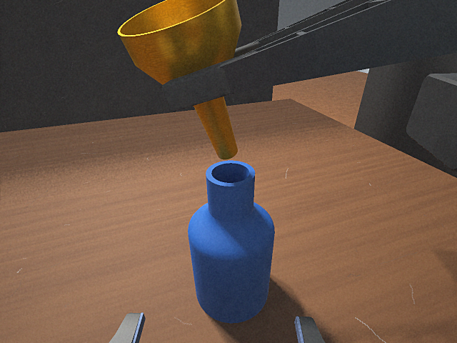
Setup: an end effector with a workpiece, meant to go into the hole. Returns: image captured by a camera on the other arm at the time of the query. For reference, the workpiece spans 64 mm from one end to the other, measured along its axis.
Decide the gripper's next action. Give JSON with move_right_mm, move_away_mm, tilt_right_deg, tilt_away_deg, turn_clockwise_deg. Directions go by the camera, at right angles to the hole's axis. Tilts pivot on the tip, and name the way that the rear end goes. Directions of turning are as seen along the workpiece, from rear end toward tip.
{"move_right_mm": 1.3, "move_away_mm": -4.2, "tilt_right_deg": 14, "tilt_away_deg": 15, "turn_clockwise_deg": 0}
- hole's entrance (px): [230, 172]
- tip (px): [227, 152]
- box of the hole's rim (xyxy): [211, 163, 249, 182]
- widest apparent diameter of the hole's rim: 38 px
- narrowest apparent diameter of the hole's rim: 20 px
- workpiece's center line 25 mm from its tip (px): [212, 110]
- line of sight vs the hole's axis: 58.5°
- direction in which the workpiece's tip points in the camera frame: [0.26, 0.66, 0.70]
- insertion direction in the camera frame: [0.02, 0.85, 0.52]
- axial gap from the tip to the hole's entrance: 9.2 mm
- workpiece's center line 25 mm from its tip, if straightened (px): [226, 101]
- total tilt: 20.8°
